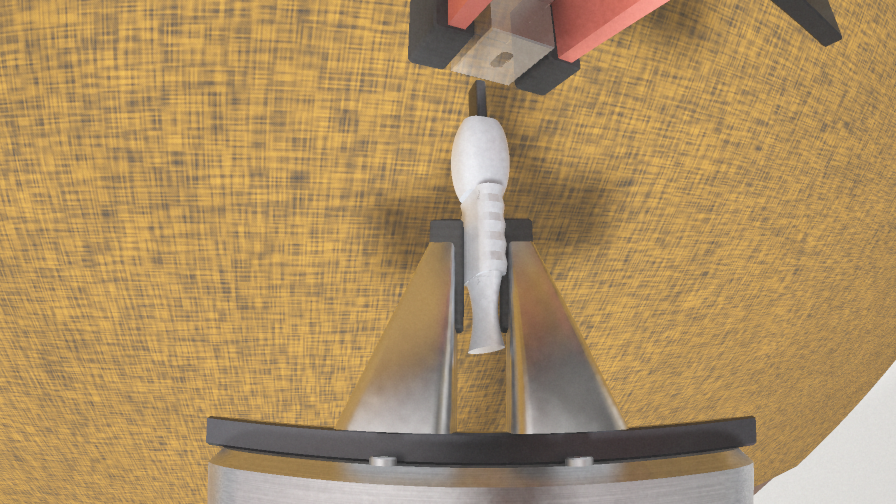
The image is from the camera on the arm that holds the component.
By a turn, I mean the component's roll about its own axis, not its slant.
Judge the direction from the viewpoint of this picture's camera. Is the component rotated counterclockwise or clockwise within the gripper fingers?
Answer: clockwise
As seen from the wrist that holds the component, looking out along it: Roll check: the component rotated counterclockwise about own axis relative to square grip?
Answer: no
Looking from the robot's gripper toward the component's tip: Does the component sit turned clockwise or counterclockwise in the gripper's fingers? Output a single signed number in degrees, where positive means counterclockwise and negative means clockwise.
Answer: -21
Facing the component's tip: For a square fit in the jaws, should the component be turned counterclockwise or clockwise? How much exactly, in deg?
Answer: 21° clockwise
